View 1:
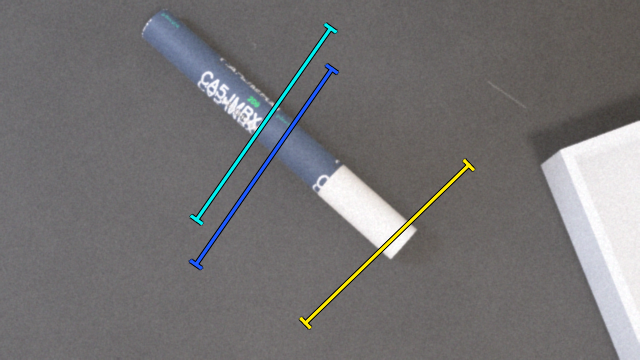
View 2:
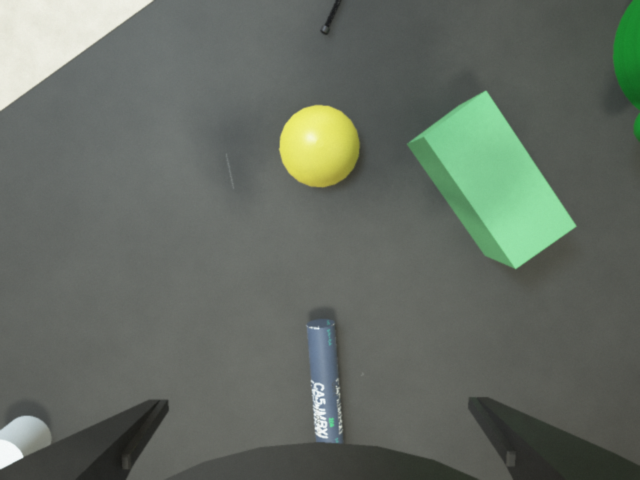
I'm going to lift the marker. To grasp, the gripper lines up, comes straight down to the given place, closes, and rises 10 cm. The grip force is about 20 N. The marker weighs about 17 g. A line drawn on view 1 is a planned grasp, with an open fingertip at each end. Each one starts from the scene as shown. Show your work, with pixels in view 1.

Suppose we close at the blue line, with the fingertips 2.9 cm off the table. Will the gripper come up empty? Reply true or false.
Open fingertips: [196, 264] and [331, 69]
Way in: clear.
Between the pads: nothing. They close 1.3 cm short of it.
Answer: true

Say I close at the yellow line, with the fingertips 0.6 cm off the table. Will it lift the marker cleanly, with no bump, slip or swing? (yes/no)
Open fingertips: [305, 323] and [468, 165]
Way in: clear.
The fingers overlap it by 1.0 cm from their tips.
Width at the pads: 1.6 cm
Once gripped, the pads press on it head-on.
Weight: about 17 g
Center of mass: [278, 132], 6.5 cm horizontally from the middle of where it's gripped
The pads can hold that.
Answer: yes
